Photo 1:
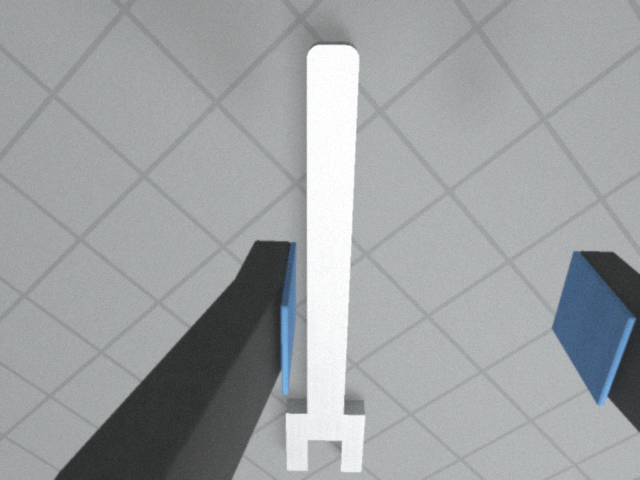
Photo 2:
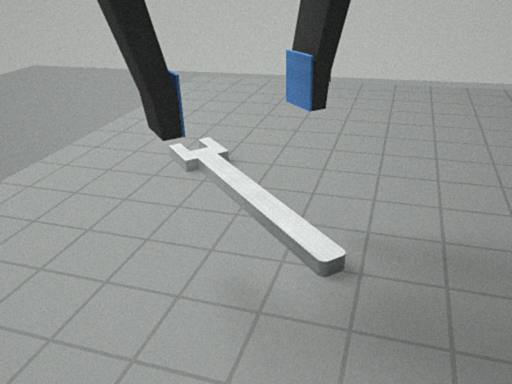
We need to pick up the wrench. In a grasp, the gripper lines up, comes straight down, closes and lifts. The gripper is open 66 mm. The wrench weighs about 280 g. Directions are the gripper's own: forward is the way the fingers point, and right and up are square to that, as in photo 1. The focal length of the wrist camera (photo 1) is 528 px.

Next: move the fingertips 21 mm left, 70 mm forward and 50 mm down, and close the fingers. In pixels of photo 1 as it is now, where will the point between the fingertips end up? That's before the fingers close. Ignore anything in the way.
(335, 295)

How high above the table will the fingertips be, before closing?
3 mm

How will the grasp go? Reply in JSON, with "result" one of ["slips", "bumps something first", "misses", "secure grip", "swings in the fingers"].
{"result": "secure grip"}

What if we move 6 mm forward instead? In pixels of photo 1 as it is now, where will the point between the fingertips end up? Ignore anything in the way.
(424, 273)

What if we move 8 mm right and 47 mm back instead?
(520, 437)
